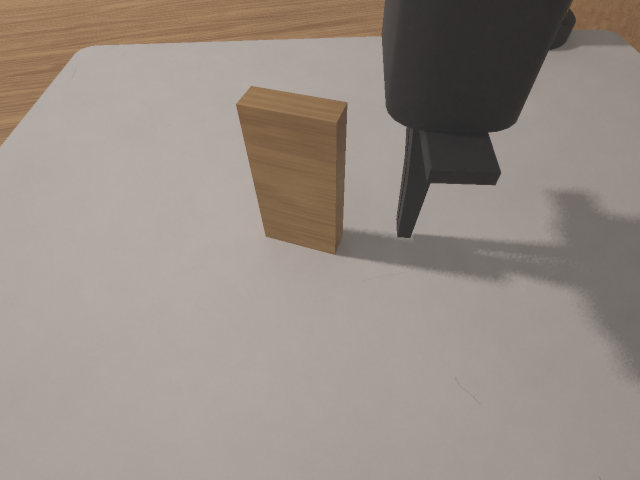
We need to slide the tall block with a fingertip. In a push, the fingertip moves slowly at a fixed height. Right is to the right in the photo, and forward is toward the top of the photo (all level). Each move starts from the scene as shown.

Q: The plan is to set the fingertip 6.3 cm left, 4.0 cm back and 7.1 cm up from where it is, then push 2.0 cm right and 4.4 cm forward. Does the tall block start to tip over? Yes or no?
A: Yes

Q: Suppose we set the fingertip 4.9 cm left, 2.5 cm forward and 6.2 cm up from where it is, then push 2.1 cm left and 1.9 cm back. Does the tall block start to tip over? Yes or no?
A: Yes

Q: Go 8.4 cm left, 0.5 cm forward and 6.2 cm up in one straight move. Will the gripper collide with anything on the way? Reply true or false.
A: true

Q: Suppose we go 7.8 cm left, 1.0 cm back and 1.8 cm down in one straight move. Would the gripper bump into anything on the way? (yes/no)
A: yes
